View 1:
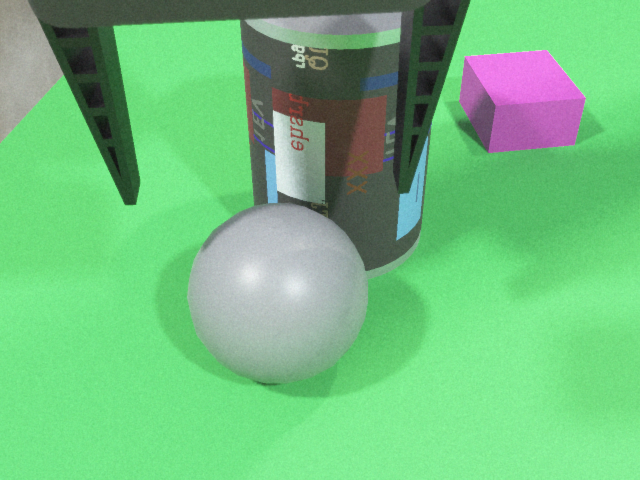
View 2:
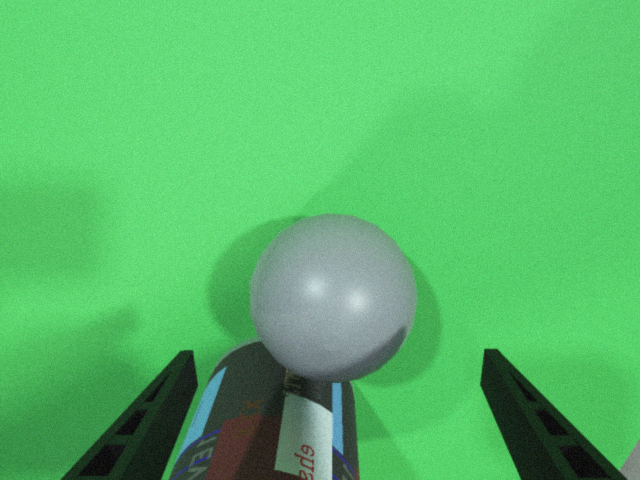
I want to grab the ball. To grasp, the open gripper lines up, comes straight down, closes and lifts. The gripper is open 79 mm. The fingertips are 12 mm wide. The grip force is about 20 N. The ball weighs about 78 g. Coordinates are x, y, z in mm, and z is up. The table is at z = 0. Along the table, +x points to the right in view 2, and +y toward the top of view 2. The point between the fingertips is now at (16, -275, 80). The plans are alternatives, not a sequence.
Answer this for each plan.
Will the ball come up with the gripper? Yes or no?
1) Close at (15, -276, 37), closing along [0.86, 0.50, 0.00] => Yes
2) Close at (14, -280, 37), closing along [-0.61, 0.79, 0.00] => Yes
